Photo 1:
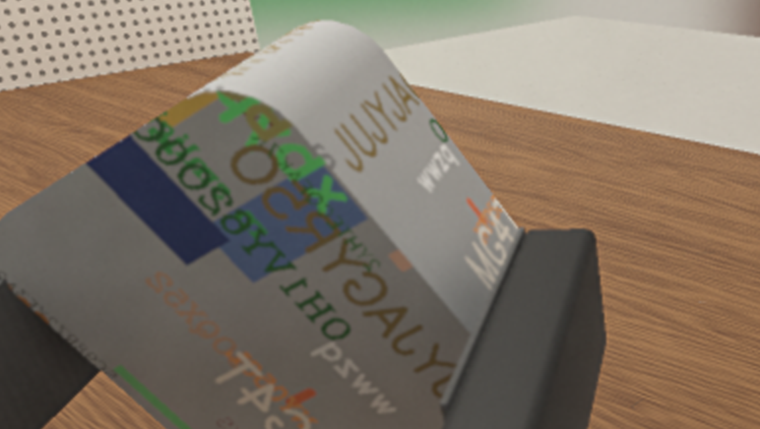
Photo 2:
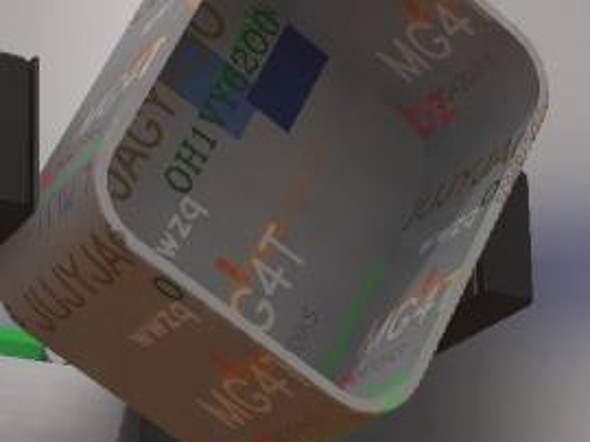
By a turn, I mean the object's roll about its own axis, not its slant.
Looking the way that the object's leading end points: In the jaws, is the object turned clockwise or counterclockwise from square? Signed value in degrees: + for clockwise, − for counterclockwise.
-28
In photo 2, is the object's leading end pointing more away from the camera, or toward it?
Toward
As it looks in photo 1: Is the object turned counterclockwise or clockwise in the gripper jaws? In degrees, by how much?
28 degrees counterclockwise
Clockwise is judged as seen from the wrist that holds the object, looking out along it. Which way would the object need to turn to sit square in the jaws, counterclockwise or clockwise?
Clockwise
